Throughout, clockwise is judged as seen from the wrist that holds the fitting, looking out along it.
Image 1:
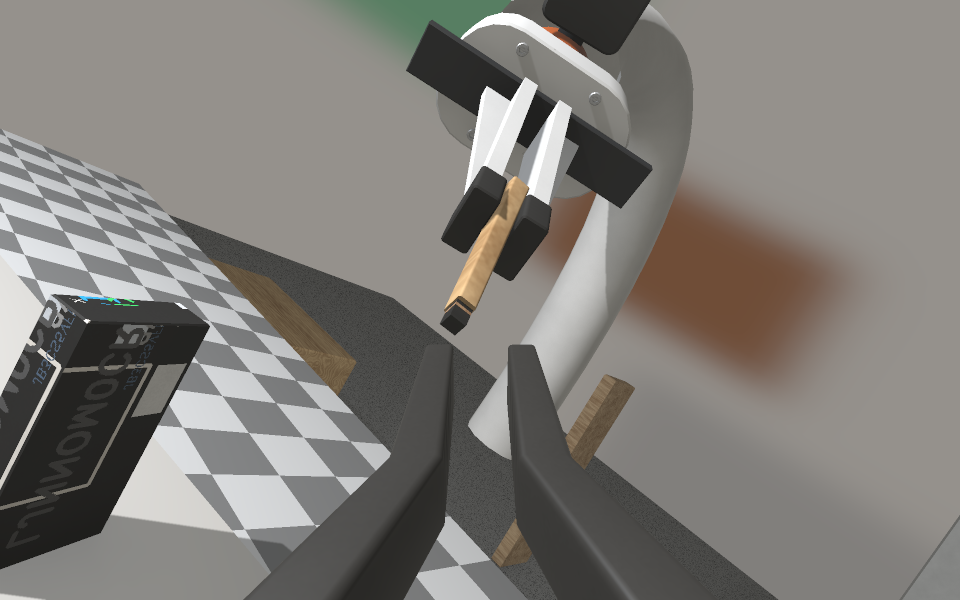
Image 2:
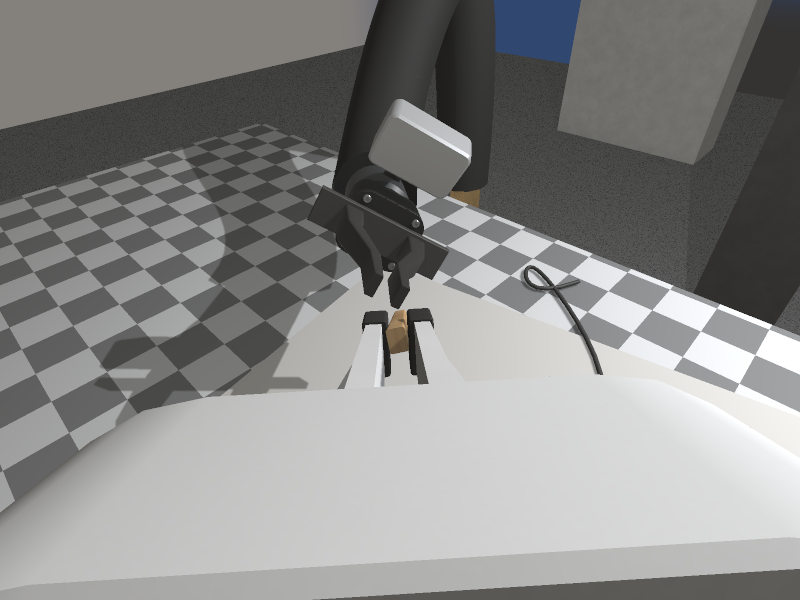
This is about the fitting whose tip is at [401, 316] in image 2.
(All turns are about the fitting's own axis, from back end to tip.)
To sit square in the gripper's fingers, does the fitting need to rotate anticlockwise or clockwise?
Clockwise
